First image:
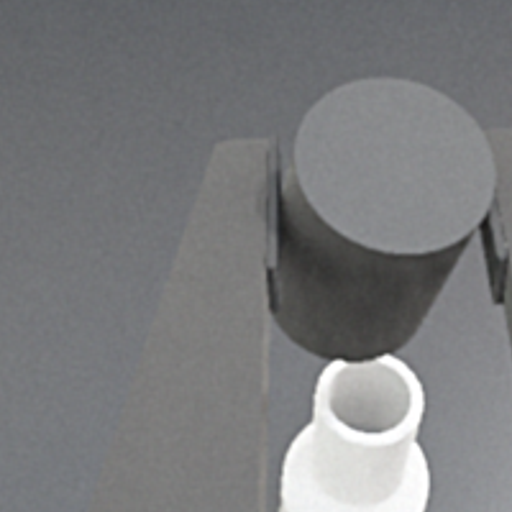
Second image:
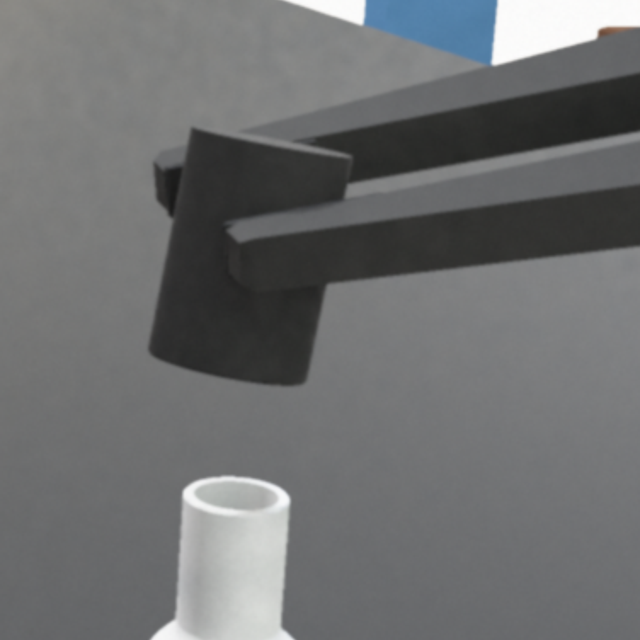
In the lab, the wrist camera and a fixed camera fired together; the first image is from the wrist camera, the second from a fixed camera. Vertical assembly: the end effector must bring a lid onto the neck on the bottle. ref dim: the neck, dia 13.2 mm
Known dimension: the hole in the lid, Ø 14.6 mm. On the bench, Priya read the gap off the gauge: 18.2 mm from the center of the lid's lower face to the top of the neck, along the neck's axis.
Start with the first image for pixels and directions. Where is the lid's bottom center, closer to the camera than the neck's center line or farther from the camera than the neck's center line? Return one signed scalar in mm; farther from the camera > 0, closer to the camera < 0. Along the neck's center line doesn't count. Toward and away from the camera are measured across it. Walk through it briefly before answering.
The first image: bottom at [346, 284], neck at [369, 396]
The second image: bottom at [226, 366], neck at [236, 495]
Let g be the gap along the axis, d the offset away from the first image's camera, and s the offset to the right in the first image
s ≈ -4.7 mm
In the first image it looks 12.0 mm out along the axis: 0.51 g + 0.86 d + 0.03 s = 12.0
In the second image it looks 15.3 mm out along the axis: 0.94 g - 0.07 d + 0.34 s = 15.3
Solving: g = 18.2 mm, d = 3.3 mm
=> 3.3

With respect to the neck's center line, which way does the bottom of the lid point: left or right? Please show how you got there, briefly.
Bottom at [346, 284]
20 mm back along its center line: [380, 200]
If it were straight, that would be at [360, 170]
The difference has a component of 24.4 px right
At about 9.88 px/mm, that's 24.4 / 9.88 = 2.5 mm
Its tail end leans asin(2.5 / 20) = 7° that way, so its bottom points left
=> left

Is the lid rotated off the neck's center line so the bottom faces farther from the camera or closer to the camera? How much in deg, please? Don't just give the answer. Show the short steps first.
If it were straight, the lid would be seen about 36° from end-on
It's seen about 27° from end-on
Its tail end leans 36 - 27 = 9° closer to the camera, so its bottom points farther from the camera
=> farther, 9 deg

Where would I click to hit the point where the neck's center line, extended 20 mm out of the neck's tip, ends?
[385, 305]

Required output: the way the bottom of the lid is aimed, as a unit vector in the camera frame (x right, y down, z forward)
[-0.15, 0.50, 0.85]

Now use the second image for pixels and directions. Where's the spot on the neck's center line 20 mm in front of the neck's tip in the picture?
[246, 341]

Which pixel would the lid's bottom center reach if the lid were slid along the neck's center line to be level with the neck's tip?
[217, 508]

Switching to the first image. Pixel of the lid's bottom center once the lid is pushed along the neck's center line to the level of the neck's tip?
[335, 368]
